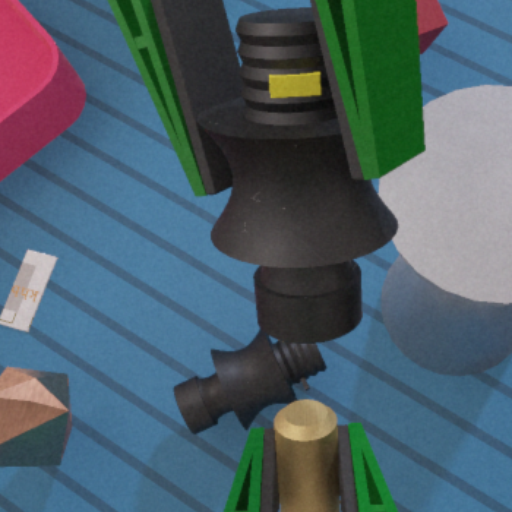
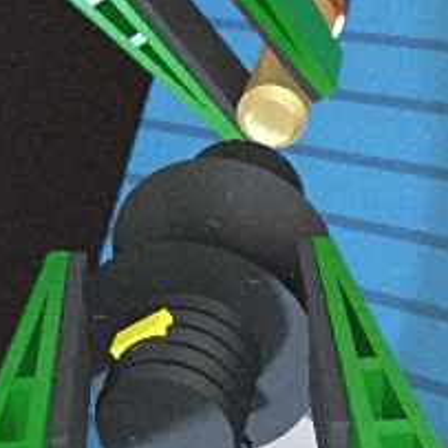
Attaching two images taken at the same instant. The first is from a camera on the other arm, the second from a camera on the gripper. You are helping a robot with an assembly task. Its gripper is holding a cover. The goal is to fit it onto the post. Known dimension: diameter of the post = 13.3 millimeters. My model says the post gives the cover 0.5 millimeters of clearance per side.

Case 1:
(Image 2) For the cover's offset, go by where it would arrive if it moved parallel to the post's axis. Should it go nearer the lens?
Yes
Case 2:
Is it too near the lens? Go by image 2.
No
